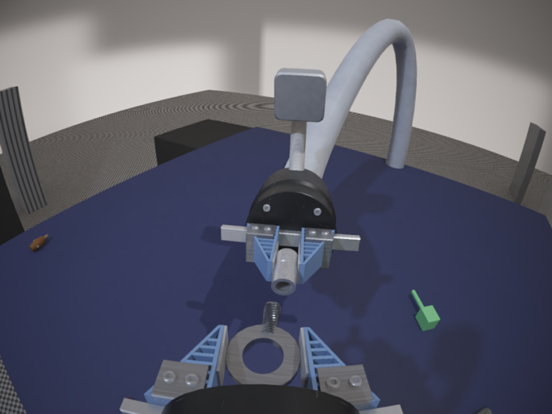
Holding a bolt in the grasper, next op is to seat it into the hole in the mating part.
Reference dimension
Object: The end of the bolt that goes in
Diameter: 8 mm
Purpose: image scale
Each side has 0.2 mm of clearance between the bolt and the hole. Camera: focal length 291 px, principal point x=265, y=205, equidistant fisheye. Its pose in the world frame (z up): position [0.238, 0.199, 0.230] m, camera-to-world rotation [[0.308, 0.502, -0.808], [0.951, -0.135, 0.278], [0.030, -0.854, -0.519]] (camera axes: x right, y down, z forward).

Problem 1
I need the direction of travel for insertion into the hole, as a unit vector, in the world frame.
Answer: [-0.90, 0.43, 0.00]

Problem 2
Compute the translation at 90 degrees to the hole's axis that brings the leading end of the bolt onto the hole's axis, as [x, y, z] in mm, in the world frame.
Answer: [1.6, 3.4, 2.2]

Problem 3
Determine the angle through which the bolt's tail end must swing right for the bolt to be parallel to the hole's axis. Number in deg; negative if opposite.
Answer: 2

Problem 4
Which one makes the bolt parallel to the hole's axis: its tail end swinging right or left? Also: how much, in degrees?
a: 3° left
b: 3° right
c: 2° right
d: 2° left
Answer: c

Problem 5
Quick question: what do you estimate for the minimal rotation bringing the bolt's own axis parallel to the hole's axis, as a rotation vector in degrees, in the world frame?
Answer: [-2, -4, 2]

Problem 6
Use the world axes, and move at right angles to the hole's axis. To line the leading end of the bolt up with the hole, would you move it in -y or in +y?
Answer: +y

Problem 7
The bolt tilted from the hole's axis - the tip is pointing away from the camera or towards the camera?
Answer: towards

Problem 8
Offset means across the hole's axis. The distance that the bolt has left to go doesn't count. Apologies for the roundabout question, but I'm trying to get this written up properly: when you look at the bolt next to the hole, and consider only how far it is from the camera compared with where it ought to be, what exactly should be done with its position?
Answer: Move it closer to the camera

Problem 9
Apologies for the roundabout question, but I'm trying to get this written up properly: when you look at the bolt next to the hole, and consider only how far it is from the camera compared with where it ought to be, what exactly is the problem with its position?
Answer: It's too far from the camera

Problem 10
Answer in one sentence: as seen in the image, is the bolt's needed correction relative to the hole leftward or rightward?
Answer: Its needed correction is rightward.

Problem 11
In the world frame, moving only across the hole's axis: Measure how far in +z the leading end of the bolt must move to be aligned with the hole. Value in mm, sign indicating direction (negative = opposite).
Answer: 2.2
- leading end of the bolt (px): x=273, y=306
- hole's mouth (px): x=283, y=287
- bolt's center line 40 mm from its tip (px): x=257, y=382
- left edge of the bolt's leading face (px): x=265, y=304
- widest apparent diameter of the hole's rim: 17 px
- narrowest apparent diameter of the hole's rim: 11 px
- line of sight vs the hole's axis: 47°
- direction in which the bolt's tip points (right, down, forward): [0.17, -0.57, 0.80]
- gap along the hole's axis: 11.3 mm
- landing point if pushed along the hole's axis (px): x=275, y=289
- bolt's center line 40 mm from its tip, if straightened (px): x=260, y=380
